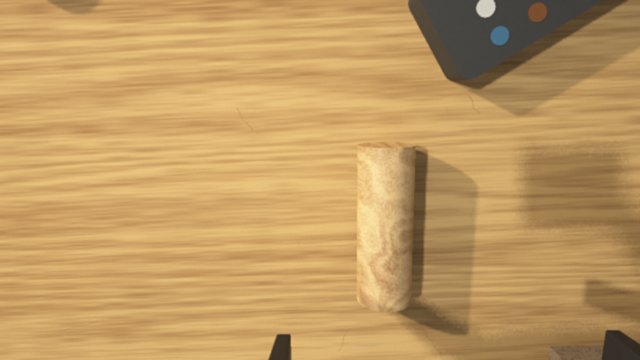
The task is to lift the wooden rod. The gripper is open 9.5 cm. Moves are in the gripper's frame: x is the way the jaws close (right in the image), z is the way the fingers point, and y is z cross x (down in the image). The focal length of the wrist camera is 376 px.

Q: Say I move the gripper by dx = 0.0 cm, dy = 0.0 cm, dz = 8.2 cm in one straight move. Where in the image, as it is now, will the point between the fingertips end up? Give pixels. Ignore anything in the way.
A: (395, 249)

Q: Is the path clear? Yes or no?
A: No

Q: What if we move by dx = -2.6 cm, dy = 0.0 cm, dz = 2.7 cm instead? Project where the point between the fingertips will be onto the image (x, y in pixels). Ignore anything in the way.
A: (354, 305)
